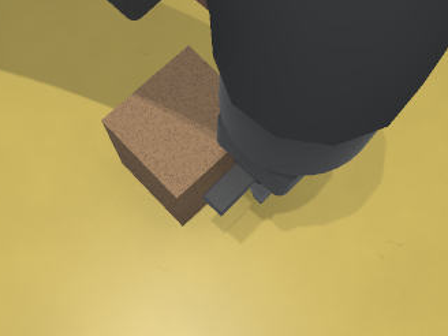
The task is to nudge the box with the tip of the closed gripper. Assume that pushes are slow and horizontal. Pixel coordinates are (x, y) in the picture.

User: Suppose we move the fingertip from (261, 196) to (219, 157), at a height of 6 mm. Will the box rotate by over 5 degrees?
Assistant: Yes
